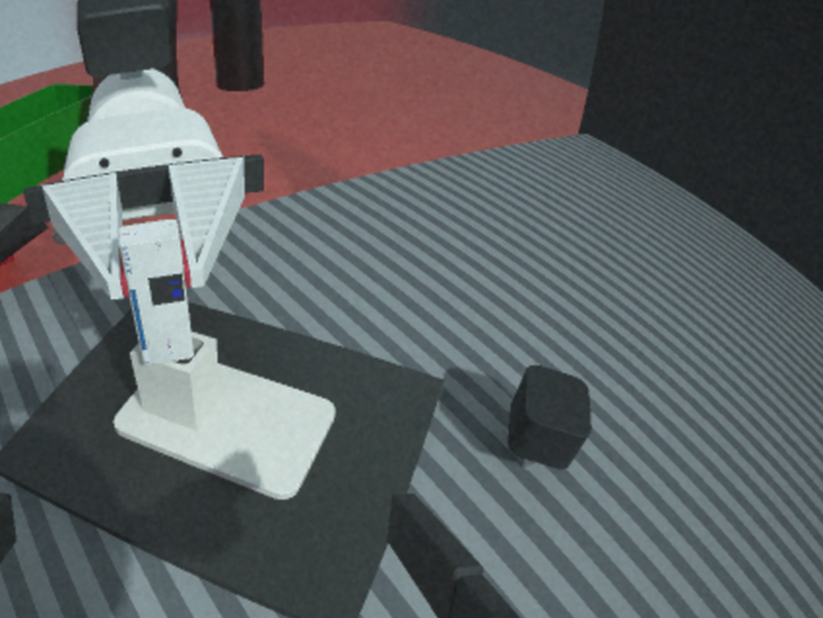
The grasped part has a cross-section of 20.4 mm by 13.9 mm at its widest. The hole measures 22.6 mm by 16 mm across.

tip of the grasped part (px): x=167, y=350
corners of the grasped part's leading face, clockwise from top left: x=141, y=342, x=190, y=335, x=194, y=357, x=143, y=365
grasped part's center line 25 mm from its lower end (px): x=159, y=301
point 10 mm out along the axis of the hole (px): x=170, y=327
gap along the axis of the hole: 1.2 mm
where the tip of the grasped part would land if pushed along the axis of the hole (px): x=167, y=352

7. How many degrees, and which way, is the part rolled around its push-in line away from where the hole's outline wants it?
37° counterclockwise.

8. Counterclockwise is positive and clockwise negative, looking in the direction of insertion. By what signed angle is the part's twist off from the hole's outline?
+37°

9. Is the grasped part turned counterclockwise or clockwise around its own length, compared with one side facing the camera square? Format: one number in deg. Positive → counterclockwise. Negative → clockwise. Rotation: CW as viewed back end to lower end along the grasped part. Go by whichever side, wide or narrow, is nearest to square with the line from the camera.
-1

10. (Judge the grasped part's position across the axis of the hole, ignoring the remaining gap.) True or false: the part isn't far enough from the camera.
True

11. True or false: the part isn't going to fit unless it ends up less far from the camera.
False
